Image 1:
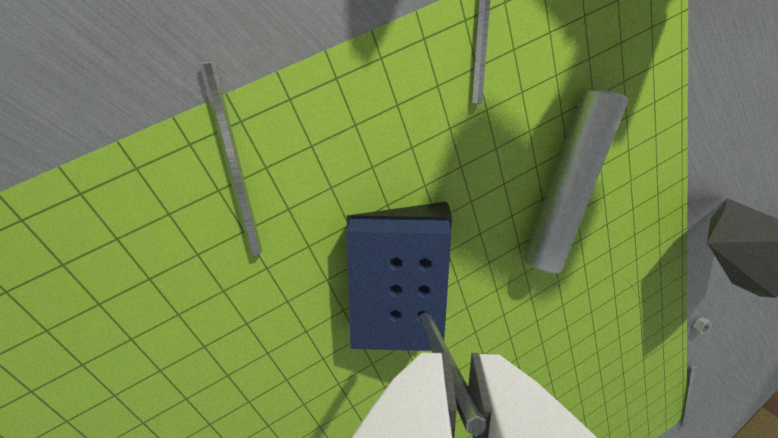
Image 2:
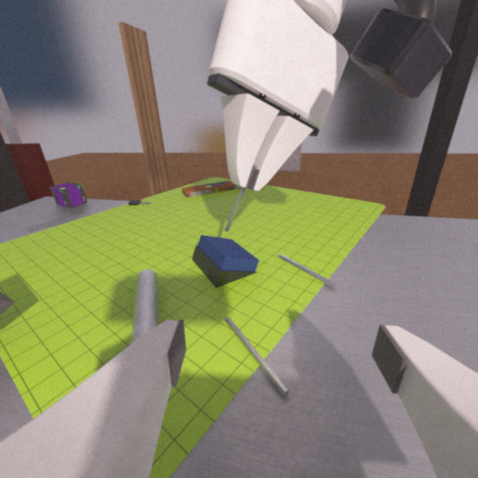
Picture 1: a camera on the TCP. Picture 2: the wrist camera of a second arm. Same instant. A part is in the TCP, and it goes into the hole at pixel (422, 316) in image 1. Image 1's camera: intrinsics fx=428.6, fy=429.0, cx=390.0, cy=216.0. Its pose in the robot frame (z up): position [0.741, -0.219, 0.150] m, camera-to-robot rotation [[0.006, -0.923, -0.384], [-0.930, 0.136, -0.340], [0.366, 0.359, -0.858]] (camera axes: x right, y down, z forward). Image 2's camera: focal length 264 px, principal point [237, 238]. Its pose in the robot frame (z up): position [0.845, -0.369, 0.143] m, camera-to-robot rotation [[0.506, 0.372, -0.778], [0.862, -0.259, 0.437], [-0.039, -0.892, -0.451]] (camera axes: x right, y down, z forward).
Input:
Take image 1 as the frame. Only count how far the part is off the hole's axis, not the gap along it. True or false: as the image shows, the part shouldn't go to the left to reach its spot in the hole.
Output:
False

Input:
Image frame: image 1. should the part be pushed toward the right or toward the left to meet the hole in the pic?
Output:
toward the left

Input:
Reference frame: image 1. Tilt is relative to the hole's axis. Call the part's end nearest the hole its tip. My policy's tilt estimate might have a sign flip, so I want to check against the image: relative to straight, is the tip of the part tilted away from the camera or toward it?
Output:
The tip is tilted away from the camera.

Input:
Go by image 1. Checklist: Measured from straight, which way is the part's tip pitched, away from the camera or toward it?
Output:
The tip is pitched 17° away from the camera.

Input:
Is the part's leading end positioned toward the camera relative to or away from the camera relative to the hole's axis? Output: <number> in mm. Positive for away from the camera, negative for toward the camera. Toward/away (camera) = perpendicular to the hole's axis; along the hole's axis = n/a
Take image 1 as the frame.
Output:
-11

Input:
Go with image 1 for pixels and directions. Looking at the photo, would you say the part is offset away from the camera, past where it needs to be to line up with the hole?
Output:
No
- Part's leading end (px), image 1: [424, 318]
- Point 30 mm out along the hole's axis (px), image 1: [426, 374]
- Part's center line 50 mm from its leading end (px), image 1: [460, 392]
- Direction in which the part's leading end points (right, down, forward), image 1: [-0.07, -0.08, 0.99]
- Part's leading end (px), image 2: [226, 230]
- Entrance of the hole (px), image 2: [215, 242]
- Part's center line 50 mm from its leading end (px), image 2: [247, 180]
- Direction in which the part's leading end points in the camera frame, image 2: [-0.36, 0.77, 0.52]
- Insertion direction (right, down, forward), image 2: [-0.30, 0.92, 0.24]
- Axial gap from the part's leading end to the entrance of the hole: 16 mm
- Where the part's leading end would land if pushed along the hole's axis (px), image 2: [221, 246]
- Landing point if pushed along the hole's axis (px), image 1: [422, 292]
